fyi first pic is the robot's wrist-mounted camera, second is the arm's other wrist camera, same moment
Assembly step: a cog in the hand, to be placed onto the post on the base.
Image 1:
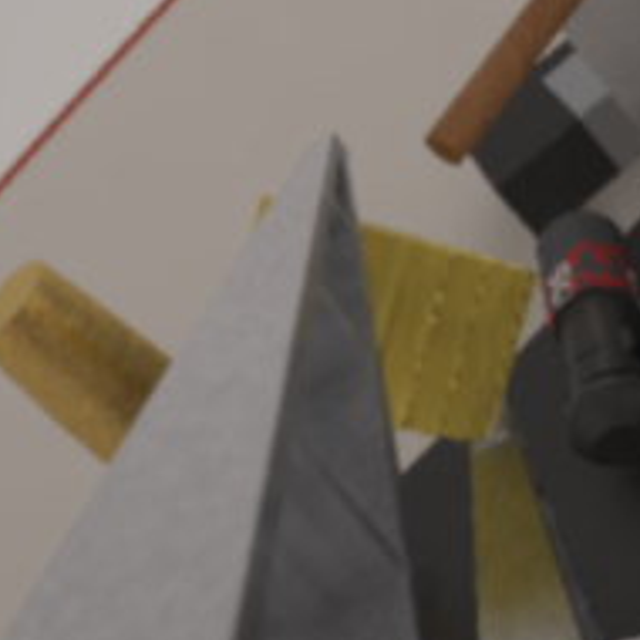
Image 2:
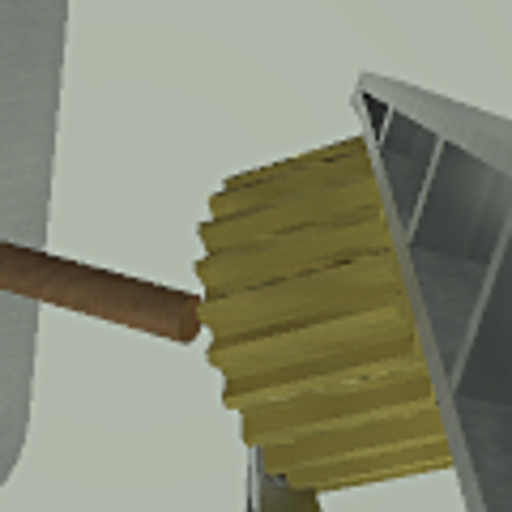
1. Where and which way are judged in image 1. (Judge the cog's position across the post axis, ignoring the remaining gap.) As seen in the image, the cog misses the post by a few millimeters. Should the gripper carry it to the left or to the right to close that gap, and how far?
To the left, 2 mm
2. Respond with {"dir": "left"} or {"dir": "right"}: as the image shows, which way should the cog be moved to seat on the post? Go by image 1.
{"dir": "left"}
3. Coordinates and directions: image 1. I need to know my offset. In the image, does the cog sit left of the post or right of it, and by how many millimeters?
Right of it, 2 mm
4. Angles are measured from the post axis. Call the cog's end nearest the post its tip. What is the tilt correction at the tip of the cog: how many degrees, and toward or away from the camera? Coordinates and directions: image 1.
17° away from the camera
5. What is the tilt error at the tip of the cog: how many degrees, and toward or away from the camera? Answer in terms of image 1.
17° toward the camera
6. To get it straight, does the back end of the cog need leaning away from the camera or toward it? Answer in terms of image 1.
Toward the camera
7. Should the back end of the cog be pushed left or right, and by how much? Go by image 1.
Left, 22°
